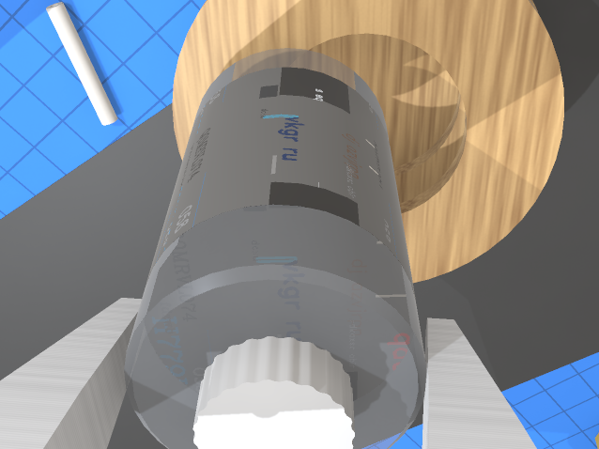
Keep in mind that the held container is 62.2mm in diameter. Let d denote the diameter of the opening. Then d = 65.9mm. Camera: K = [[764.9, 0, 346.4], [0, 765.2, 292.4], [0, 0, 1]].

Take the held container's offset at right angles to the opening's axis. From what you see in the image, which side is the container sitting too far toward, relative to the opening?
The left

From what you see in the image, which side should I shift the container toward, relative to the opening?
The right

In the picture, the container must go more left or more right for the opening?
More right

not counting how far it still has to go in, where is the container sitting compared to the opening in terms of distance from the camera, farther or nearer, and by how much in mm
farther, 4.3 mm

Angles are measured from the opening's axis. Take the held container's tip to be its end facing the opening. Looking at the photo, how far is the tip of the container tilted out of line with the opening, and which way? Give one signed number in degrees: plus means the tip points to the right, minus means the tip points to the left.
-4°
